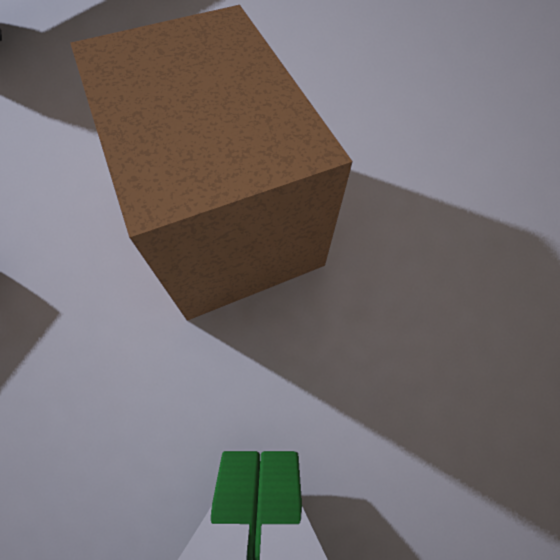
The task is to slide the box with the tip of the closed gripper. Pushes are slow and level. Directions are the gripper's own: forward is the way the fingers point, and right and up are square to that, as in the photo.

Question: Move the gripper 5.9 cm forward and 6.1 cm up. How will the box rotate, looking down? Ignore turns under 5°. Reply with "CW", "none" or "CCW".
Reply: CCW
